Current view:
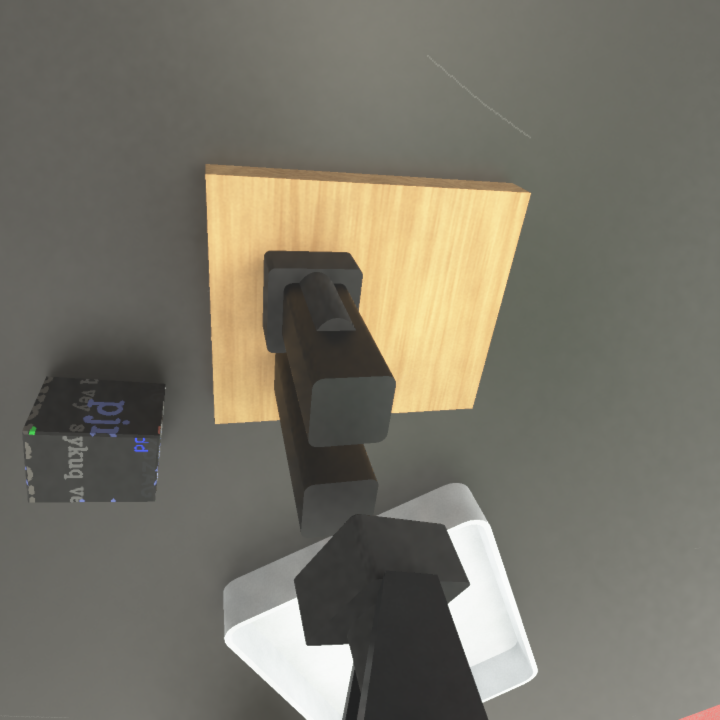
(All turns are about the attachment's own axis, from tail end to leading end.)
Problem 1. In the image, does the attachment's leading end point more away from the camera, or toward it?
away

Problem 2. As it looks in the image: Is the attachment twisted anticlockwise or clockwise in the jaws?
clockwise
